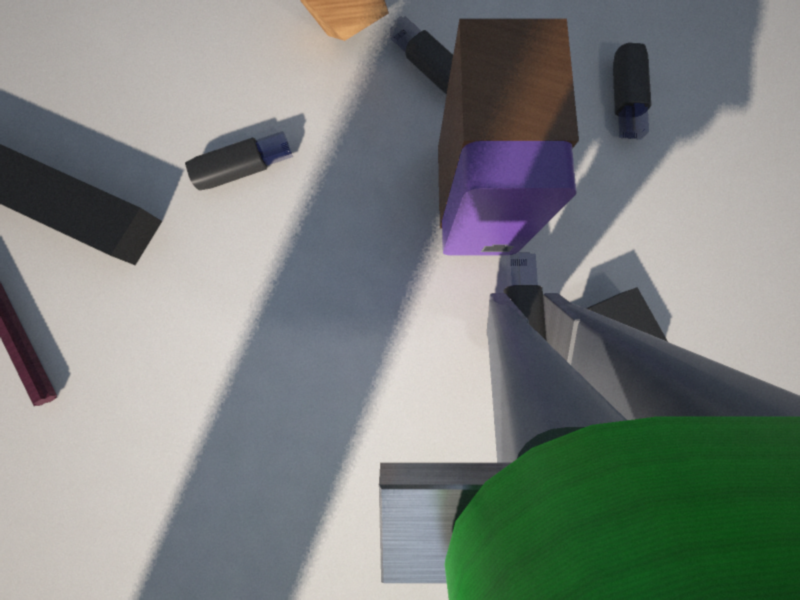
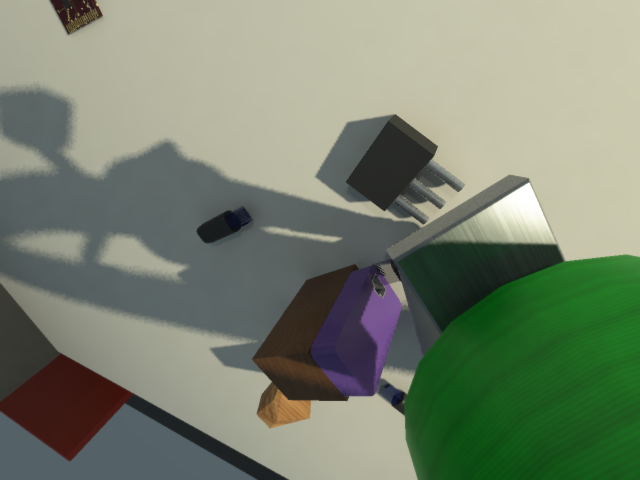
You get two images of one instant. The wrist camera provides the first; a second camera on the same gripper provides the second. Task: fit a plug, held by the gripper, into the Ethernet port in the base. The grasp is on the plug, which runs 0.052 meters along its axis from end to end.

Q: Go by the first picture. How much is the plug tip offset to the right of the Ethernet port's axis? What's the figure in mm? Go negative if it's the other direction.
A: 10
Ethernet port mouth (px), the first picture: [497, 249]
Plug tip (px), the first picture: [520, 255]
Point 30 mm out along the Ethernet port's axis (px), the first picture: [500, 312]
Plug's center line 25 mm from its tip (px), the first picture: [523, 309]
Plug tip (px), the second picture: [375, 275]
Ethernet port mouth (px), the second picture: [379, 285]
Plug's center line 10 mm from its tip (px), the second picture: [390, 271]
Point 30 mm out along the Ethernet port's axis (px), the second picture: [425, 273]
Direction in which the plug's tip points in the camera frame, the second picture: [-0.72, 0.30, 0.63]
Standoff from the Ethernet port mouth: 4 mm
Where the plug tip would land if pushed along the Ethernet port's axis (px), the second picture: [369, 277]
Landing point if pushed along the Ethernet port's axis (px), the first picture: [519, 246]
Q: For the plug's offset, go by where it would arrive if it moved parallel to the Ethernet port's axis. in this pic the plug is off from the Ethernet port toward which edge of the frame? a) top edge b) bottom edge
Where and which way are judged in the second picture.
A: a
